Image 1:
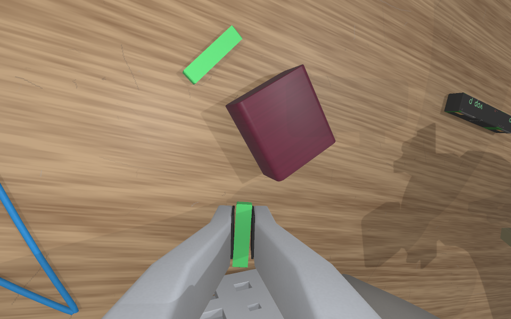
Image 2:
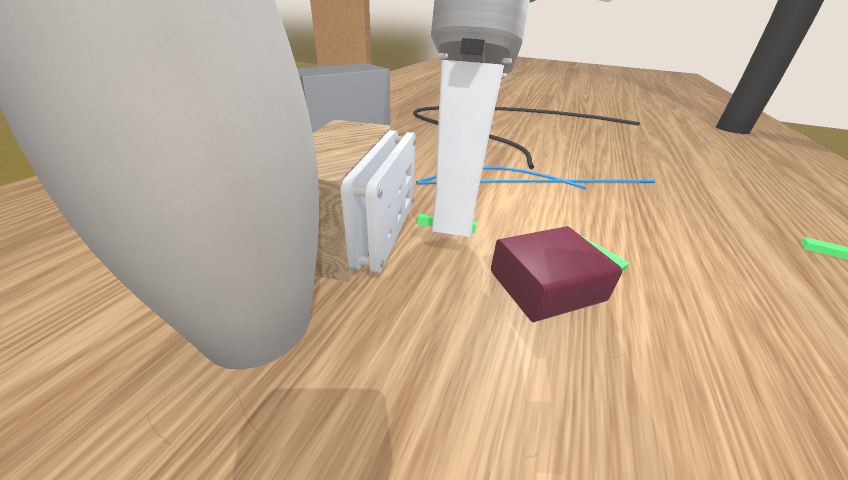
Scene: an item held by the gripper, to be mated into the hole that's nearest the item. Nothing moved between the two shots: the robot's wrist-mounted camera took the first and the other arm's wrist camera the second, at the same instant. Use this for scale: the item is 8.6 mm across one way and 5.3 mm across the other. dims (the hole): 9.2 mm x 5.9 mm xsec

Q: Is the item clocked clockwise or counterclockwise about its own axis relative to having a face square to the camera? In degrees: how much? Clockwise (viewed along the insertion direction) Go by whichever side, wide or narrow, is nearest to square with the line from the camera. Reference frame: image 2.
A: Can't tell exactly from this view: probably between 8 degrees clockwise and 27 degrees counterclockwise. A closer look or another angle would help.
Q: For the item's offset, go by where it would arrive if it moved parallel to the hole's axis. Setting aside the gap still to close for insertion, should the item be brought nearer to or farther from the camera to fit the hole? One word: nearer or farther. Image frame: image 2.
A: nearer
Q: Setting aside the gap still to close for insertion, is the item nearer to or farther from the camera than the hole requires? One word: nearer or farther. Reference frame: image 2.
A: farther
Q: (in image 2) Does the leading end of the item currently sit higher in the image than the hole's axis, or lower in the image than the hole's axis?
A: Lower
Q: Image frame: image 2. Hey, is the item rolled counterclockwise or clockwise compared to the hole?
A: Clockwise
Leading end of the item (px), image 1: (239, 265)
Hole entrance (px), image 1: (242, 286)
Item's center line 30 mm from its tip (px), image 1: (243, 215)
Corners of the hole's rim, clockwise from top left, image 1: (233, 284), (248, 281), (252, 287), (236, 291)
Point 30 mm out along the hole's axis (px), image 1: (244, 236)
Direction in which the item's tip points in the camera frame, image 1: [-0.07, 0.99, 0.14]
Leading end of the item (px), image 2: (418, 218)
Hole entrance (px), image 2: (399, 214)
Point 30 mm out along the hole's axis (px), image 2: (446, 220)
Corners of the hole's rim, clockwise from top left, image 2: (401, 206), (401, 214), (397, 221), (397, 213)
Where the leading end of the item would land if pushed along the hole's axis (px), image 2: (400, 216)
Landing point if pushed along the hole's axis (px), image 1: (239, 284)
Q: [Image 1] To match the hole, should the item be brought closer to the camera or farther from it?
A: Closer
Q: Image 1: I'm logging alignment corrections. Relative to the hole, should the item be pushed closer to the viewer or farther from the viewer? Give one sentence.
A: It should be pushed closer to the viewer.
